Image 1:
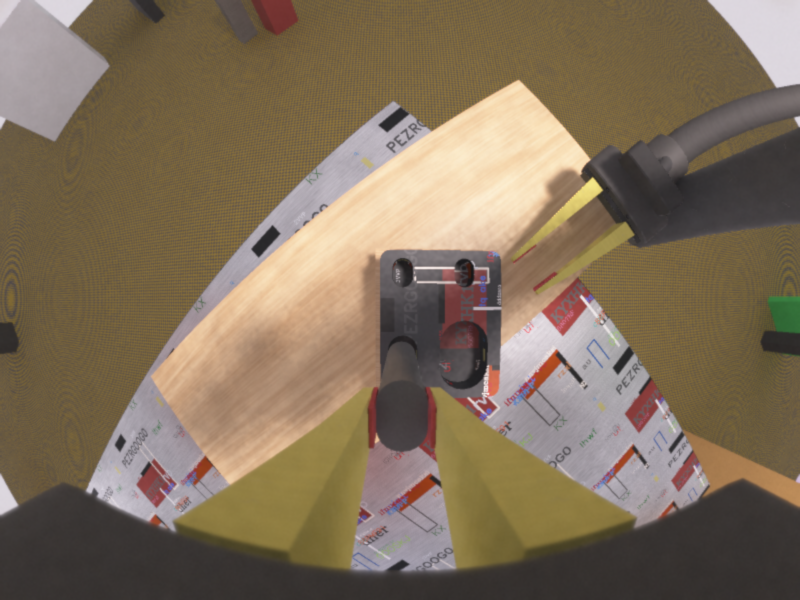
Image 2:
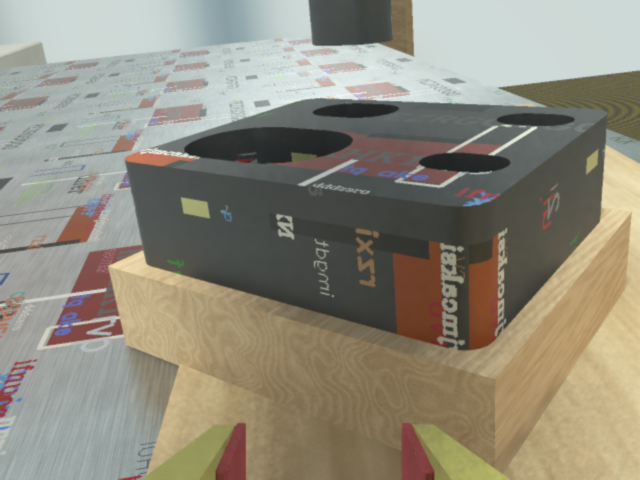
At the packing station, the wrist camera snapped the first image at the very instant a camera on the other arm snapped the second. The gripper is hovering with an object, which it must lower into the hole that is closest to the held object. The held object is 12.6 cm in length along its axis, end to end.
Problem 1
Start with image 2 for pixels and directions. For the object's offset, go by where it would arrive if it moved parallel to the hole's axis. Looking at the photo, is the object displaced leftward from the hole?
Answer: No
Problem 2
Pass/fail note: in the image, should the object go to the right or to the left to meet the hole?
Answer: To the left
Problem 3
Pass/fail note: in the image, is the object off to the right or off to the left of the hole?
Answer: Off to the right
